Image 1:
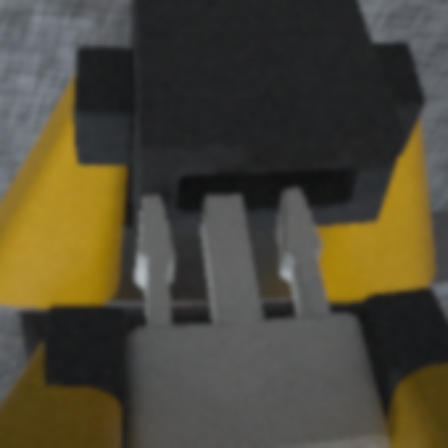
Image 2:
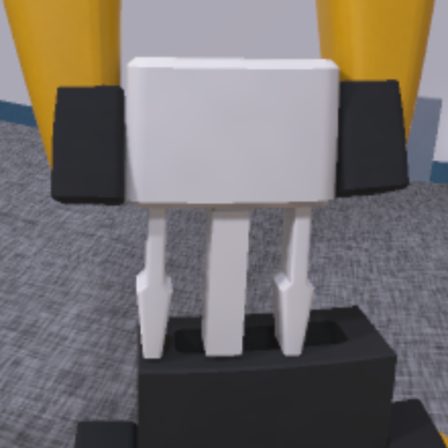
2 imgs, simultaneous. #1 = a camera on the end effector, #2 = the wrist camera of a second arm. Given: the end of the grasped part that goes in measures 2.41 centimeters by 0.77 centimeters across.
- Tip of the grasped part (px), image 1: (220, 210)
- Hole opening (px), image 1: (267, 191)
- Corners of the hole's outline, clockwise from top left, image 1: (178, 173), (361, 166), (349, 204), (174, 211)
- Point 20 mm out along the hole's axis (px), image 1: (286, 307)
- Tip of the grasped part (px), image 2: (220, 346)
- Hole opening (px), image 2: (260, 337)
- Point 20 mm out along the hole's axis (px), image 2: (264, 212)
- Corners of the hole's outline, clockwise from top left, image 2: (173, 329), (335, 320), (350, 342), (176, 353)
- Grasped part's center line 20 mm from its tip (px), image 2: (227, 216)
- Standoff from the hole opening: 0.001 m
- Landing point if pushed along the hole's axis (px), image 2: (220, 349)
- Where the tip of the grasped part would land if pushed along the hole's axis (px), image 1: (220, 207)
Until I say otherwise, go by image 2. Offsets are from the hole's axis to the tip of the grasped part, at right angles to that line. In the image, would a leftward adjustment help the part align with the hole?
No
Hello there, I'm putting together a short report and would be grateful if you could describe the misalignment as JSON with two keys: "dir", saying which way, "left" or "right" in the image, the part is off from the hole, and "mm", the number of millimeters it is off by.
{"dir": "left", "mm": 6}
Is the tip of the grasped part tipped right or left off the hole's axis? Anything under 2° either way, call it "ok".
ok
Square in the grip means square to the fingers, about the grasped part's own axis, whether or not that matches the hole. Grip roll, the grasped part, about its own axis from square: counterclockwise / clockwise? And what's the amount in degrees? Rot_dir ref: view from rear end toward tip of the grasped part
0°
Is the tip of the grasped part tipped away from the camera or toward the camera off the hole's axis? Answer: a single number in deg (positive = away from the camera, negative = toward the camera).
-1
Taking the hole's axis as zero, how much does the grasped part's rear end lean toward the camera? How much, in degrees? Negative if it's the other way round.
-1
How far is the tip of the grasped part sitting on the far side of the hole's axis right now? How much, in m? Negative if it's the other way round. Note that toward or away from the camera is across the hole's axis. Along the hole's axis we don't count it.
-0.004
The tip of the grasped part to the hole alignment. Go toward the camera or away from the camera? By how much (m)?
0.004 m away
